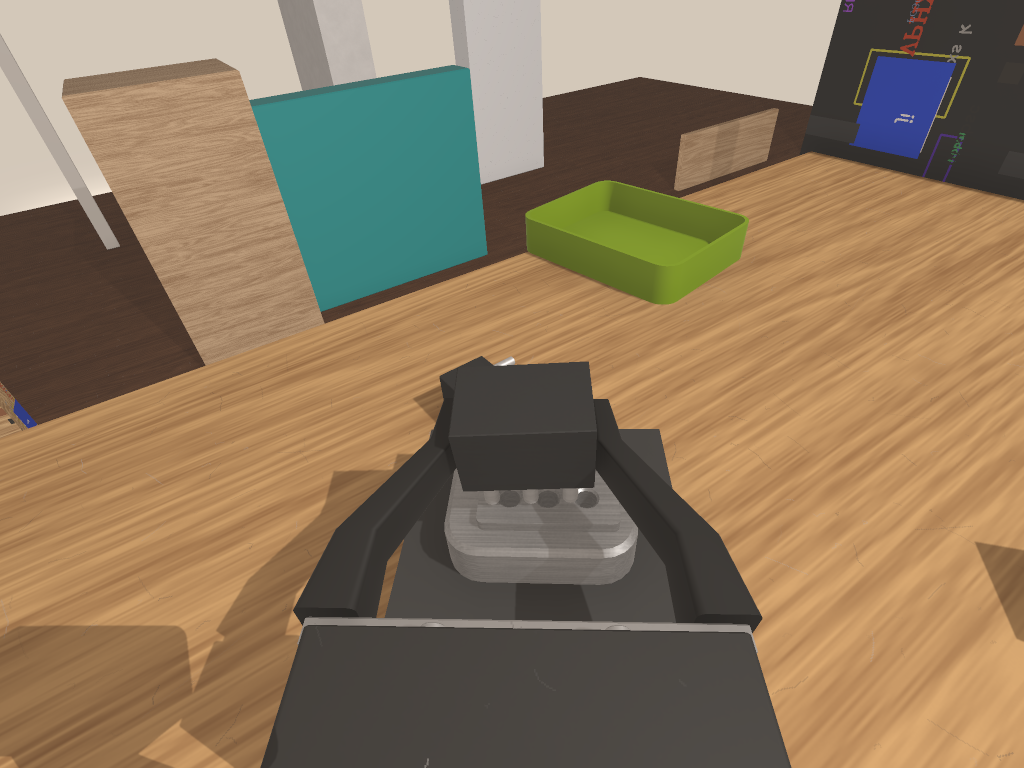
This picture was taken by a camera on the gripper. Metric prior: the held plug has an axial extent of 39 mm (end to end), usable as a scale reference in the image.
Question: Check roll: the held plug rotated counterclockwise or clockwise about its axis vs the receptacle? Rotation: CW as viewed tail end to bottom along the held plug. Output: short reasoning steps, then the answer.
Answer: Across its bottom, its midline runs from (488, 482) to (574, 479)
Matched to the receptacle, that would run from (488, 480) to (574, 480)
So it's rolled about 2° counterclockwise
Answer: Counterclockwise
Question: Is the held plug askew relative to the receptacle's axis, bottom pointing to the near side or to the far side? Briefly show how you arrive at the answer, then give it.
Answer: Bottom at (531, 480)
30 mm back along its center line: (524, 419)
If it were straight, that would be at (527, 410)
The difference has a component of 8.1 px to the near side
At about 2.45 px/mm, that's 8.1 / 2.45 = 3.3 mm
Its tail end leans asin(3.3 / 30) = 6° that way, so its bottom points to the far side
Answer: Far side
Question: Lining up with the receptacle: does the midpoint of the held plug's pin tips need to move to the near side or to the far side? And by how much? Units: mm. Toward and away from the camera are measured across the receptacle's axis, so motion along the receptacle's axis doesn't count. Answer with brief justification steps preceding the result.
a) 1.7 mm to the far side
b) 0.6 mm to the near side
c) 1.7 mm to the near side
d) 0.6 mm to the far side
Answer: Bottom at (531, 480), receptacle at (547, 482)
Gap along the axis ≈ 3.1 mm
Pushed straight in, it lands at (531, 487)
Its miss has a component of 4.1 px to the near side
Scale that way ≈ 2.44 px/mm
Offset = 4.1 / 2.44 = 1.7 mm
Answer: a
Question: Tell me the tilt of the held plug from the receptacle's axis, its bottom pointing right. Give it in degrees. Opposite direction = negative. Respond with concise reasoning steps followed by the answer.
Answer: Bottom at (531, 480)
30 mm back along its center line: (524, 419)
If it were straight, that would be at (527, 410)
The difference has a component of 2.7 px left
At about 3.59 px/mm, that's 2.7 / 3.59 = 0.8 mm
Its tail end leans asin(0.8 / 30) = 2° that way, so its bottom points right
Answer: 2
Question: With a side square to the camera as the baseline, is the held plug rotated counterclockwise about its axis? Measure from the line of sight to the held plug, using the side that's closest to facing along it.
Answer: No
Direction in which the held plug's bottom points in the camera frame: [0.09, 0.69, 0.71]
